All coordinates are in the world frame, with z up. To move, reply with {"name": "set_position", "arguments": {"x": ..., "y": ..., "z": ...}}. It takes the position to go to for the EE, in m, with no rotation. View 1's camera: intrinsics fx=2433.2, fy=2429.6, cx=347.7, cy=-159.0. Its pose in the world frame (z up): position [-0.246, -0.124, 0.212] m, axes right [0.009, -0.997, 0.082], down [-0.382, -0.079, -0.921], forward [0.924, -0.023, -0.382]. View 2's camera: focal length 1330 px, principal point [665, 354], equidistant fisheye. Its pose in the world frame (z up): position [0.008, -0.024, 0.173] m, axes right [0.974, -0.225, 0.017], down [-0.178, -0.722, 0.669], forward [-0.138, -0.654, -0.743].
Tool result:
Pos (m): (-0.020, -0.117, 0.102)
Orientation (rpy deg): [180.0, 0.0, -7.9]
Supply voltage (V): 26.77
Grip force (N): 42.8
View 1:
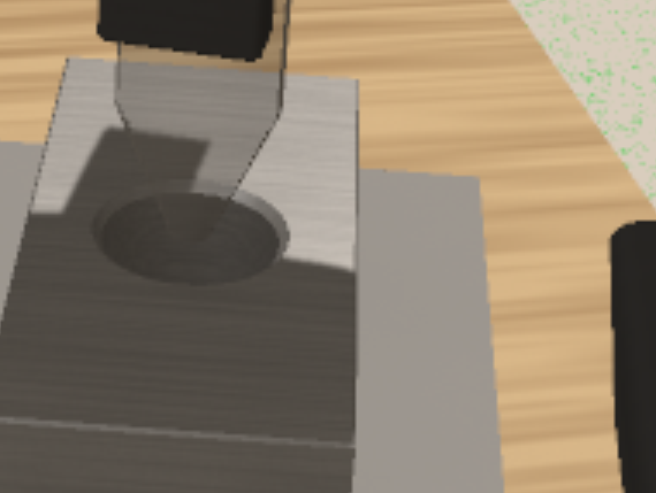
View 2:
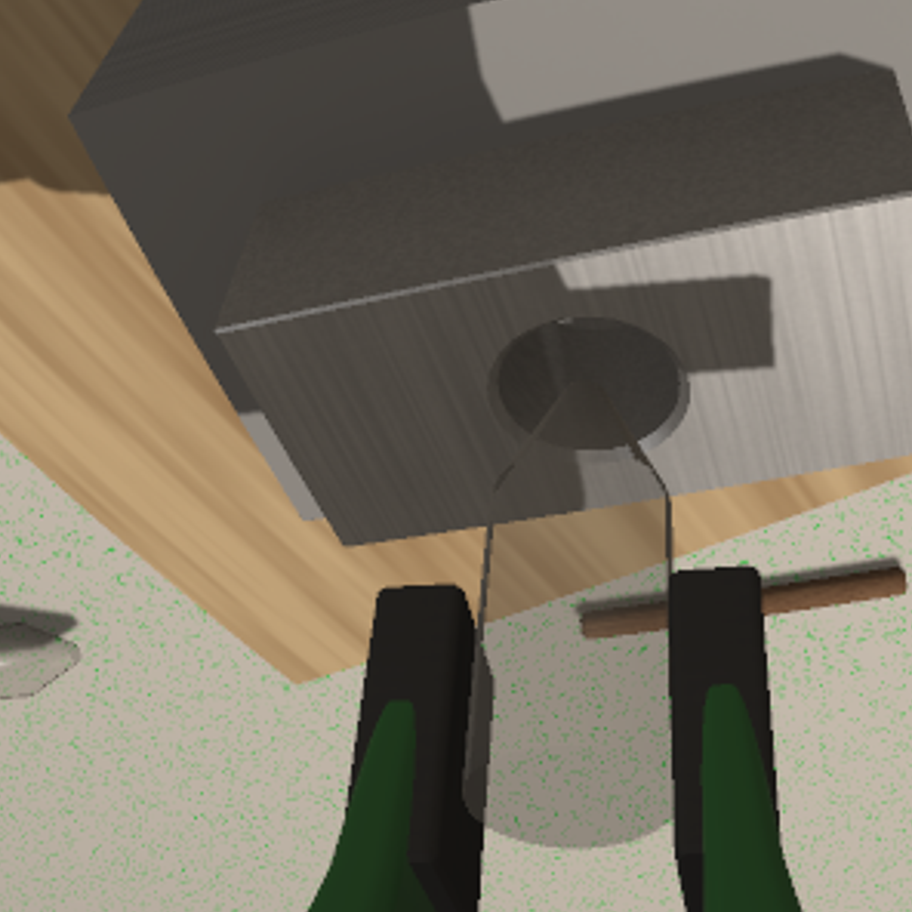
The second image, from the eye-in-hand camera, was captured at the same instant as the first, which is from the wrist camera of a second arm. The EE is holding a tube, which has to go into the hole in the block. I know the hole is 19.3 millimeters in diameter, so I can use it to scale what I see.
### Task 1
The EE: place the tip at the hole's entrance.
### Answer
{"name": "set_position", "arguments": {"x": -0.020, "y": -0.117, "z": 0.102}}
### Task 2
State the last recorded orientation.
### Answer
[180.0, 0.0, -7.9]
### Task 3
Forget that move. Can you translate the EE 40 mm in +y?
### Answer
{"name": "set_position", "arguments": {"x": -0.020, "y": -0.077, "z": 0.102}}
